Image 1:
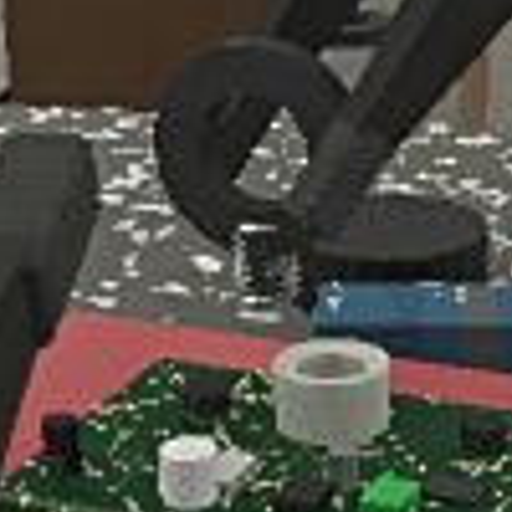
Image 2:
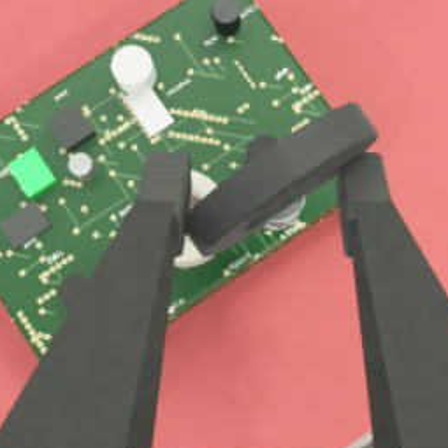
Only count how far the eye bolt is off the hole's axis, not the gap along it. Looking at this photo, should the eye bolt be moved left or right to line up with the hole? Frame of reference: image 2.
It should be moved left.
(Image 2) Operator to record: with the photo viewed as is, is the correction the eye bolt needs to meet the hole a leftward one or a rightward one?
Leftward
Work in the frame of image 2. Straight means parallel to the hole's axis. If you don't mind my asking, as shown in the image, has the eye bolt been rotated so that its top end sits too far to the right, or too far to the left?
Its top end sits 2° too far to the right.
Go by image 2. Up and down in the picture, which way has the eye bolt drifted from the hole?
Up
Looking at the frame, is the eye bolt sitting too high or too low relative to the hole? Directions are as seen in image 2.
Too high
